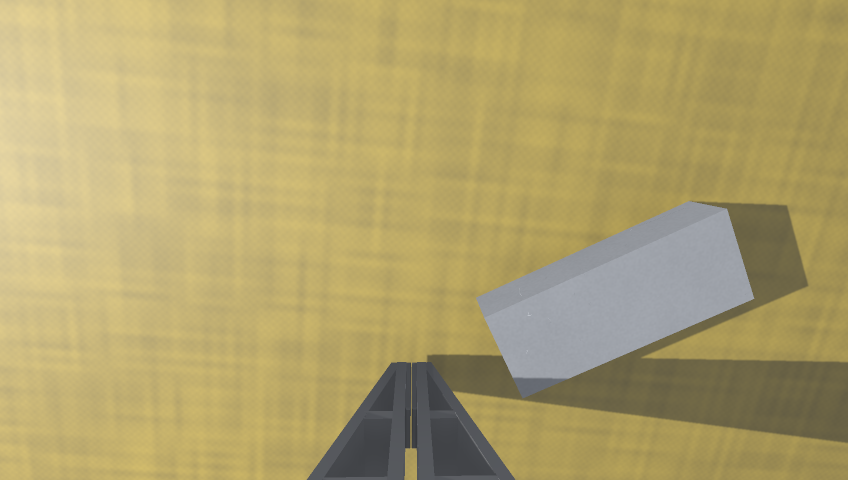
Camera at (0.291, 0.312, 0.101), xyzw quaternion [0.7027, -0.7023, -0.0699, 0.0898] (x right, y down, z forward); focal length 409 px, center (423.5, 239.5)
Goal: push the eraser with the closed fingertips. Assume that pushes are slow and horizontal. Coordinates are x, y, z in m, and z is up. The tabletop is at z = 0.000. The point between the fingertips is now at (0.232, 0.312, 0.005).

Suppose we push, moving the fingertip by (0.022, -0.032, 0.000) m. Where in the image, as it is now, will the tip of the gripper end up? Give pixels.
(540, 300)

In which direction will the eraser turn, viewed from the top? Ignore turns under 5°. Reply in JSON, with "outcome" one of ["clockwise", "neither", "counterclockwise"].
{"outcome": "clockwise"}

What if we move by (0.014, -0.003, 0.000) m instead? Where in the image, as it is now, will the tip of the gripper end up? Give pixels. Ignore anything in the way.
(424, 329)

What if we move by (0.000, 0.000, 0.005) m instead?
(411, 390)

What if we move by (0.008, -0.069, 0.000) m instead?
(677, 347)

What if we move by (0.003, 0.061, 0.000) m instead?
(172, 371)

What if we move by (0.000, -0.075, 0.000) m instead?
(693, 376)

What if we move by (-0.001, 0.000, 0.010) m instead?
(411, 405)
